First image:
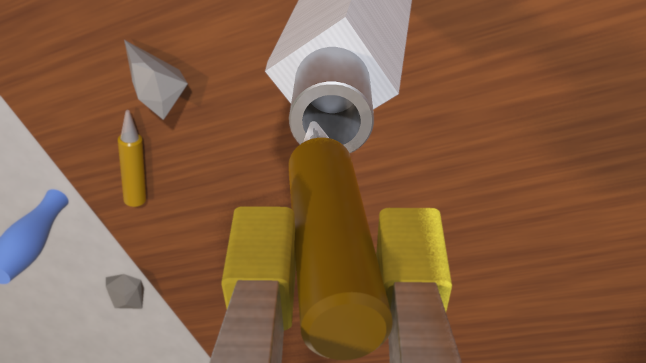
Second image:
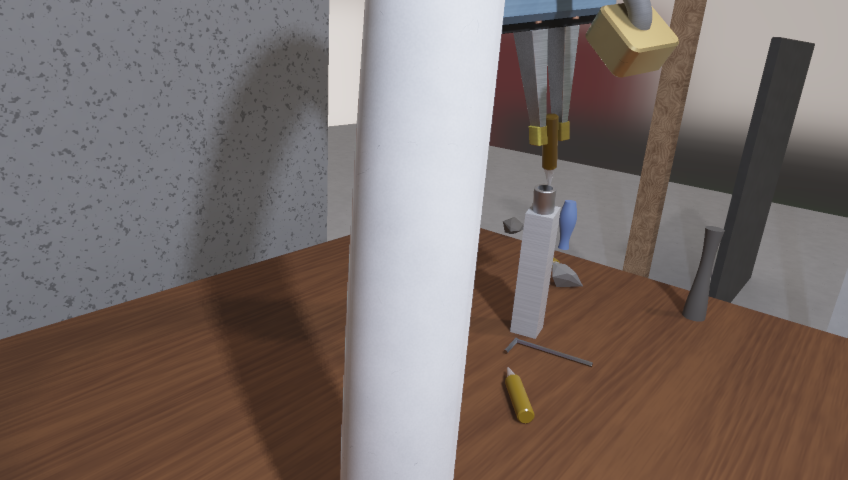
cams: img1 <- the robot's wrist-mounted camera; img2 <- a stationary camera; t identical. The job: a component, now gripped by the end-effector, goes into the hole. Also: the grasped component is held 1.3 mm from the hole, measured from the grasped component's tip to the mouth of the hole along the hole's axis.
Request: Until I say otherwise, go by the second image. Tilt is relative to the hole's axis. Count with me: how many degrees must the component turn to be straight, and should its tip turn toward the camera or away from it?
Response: 5.4 degrees, toward the camera.

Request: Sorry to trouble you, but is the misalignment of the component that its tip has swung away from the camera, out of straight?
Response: Yes

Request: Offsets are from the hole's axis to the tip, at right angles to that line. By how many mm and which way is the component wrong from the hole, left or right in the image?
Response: 3 mm right

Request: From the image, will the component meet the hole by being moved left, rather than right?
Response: Yes

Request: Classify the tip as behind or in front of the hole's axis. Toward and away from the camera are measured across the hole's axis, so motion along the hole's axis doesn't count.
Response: behind

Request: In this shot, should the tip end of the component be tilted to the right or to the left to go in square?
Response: It should be tilted to the left.

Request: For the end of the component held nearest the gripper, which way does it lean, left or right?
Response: left
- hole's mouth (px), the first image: (331, 121)
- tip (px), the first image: (313, 124)
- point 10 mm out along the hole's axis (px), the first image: (330, 144)
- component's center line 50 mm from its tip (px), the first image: (339, 280)
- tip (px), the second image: (548, 185)
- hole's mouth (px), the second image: (545, 187)
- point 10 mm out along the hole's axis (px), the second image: (546, 176)
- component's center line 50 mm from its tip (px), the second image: (550, 128)
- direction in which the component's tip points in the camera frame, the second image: [0.09, 0.83, 0.55]
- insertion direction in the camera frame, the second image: [0.01, 0.88, 0.48]
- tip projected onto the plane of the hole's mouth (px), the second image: (548, 186)
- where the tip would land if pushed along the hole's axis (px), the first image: (313, 122)
